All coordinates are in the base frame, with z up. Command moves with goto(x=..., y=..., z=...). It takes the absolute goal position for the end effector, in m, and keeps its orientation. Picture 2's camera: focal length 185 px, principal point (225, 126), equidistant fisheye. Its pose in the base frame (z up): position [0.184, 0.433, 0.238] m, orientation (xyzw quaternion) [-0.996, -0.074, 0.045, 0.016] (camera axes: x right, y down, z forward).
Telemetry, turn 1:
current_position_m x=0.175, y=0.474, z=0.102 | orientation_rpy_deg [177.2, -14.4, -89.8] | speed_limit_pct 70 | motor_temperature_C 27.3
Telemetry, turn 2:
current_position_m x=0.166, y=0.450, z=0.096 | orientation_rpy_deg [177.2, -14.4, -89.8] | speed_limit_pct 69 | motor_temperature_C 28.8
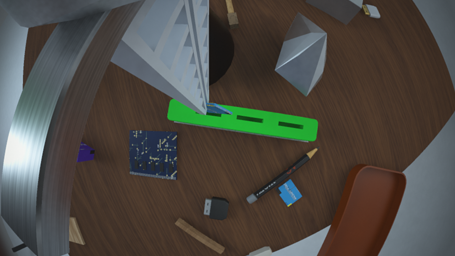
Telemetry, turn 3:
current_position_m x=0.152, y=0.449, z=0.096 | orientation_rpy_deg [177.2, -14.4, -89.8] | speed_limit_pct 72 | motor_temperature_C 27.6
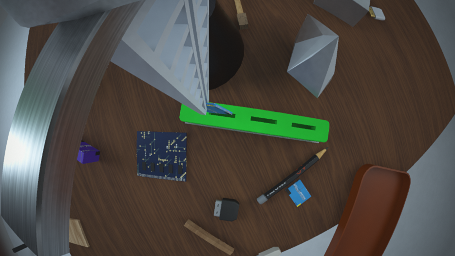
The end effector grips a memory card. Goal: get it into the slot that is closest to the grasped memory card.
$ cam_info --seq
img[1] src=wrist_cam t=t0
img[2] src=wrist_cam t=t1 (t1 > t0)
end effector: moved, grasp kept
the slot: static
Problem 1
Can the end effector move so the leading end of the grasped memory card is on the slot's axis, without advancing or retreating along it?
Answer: goto(x=0.152, y=0.449, z=0.096)
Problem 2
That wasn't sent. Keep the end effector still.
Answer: goto(x=0.152, y=0.449, z=0.096)
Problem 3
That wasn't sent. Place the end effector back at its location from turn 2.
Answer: goto(x=0.166, y=0.450, z=0.096)
